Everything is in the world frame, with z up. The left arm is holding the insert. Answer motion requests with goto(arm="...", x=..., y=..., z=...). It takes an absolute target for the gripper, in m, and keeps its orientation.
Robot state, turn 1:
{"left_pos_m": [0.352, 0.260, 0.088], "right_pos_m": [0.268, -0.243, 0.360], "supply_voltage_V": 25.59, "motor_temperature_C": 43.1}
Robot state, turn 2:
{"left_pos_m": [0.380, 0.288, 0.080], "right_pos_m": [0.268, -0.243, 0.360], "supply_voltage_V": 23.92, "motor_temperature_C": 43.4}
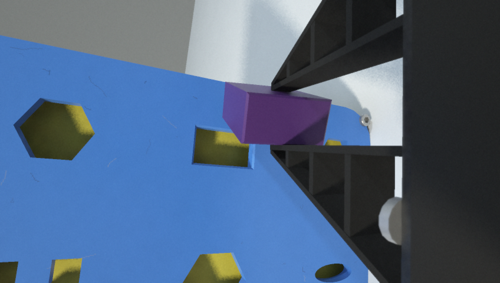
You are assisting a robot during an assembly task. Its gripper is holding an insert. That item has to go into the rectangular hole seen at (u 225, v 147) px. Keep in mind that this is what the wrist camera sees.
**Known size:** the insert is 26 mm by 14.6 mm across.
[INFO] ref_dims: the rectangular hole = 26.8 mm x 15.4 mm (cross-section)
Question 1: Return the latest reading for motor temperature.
43.4 C
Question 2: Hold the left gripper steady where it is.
goto(arm="left", x=0.380, y=0.288, z=0.080)
